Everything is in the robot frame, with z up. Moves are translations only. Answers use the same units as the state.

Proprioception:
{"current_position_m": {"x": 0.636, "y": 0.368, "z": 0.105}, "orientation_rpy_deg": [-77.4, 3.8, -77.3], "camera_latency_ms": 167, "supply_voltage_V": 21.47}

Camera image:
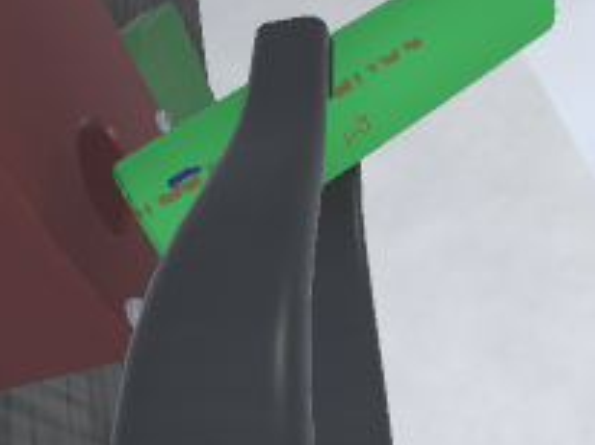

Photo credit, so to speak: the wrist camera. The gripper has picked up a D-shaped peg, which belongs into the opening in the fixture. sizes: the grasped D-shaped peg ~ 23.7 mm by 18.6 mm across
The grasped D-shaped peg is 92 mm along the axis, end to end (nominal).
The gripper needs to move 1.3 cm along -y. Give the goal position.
{"x": 0.636, "y": 0.355, "z": 0.105}
